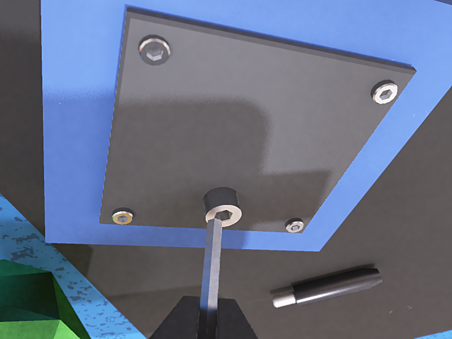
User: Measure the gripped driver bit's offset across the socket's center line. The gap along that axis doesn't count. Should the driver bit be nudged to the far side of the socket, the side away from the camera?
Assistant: Yes
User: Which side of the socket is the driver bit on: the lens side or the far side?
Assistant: the lens side
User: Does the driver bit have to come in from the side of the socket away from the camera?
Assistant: No
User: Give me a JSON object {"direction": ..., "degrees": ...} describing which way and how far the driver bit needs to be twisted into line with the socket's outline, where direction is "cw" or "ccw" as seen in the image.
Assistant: {"direction": "cw", "degrees": 18}
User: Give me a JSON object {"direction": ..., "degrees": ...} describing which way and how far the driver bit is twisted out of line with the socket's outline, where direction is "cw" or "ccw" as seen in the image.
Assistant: {"direction": "ccw", "degrees": 18}
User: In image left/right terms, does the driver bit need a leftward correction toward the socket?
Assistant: No
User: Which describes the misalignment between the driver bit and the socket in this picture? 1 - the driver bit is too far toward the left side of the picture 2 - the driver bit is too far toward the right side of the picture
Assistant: 1
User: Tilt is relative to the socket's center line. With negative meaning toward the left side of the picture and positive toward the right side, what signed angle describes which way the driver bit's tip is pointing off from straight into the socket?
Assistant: +11°
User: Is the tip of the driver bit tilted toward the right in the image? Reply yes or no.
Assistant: yes
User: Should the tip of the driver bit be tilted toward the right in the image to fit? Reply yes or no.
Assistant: no
